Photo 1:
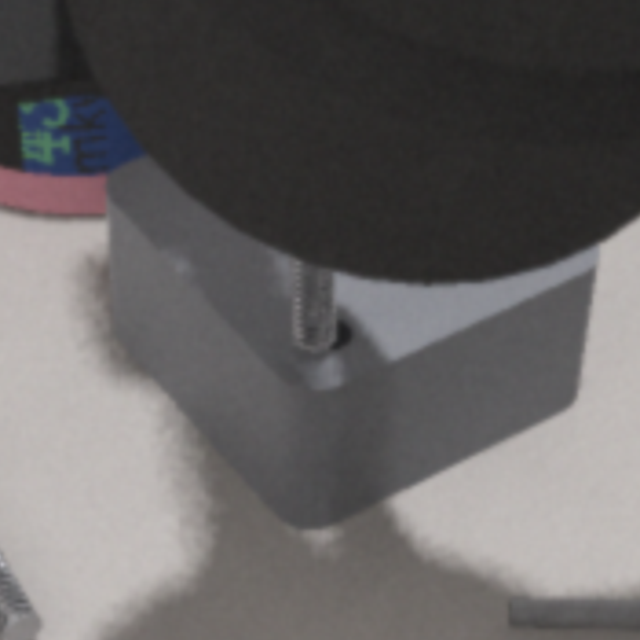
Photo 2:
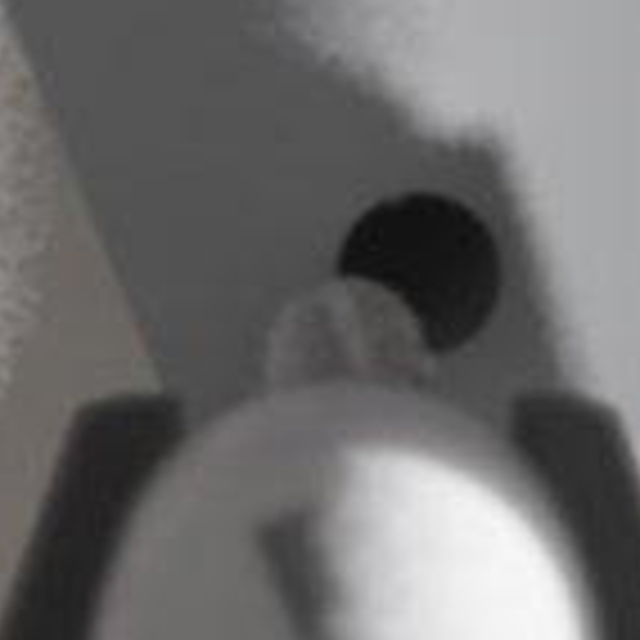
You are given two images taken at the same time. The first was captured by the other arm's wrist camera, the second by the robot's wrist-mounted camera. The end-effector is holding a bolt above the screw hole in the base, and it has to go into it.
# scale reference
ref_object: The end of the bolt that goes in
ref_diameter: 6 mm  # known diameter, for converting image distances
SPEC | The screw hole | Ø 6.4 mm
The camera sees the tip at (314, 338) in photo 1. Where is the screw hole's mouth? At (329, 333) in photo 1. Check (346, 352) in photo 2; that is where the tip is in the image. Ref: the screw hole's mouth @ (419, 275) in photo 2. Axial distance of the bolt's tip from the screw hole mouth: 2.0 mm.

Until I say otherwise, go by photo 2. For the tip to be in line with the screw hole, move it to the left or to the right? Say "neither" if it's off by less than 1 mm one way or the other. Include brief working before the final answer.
Tip at (346, 352), screw hole at (419, 275)
Gap along the axis ≈ 2.0 mm
Pushed straight in, it lands at (344, 343)
Its miss has a component of 74.1 px to the left
Scale that way ≈ 26.07 px/mm
Offset = 74.1 / 26.07 = 2.8 mm
Final answer: right

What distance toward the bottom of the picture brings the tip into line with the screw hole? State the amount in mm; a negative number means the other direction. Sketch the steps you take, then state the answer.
Tip at (346, 352), screw hole at (419, 275)
Gap along the axis ≈ 2.0 mm
Pushed straight in, it lands at (344, 343)
Its miss has a component of 67.8 px toward the bottom of the picture
Scale that way ≈ 25.71 px/mm
Offset = 67.8 / 25.71 = 2.6 mm
Final answer: -2.6

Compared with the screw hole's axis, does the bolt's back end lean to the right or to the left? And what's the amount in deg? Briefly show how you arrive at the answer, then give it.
Tip at (346, 352)
30 mm back along its center line: (346, 534)
If it were straight, that would be at (386, 545)
The difference has a component of 39.9 px to the left
At about 36.73 px/mm, that's 39.9 / 36.73 = 1.1 mm
Its back end leans asin(1.1 / 30) = 2° that way, so its tip points to the right
Final answer: 2° left
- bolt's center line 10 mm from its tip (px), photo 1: (313, 283)
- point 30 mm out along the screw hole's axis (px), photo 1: (336, 161)
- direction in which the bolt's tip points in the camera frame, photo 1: [-0.01, 0.68, 0.74]
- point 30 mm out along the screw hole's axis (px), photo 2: (484, 434)
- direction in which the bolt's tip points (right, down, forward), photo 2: [0.00, -0.05, 1.00]
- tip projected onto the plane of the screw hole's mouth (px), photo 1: (314, 349)
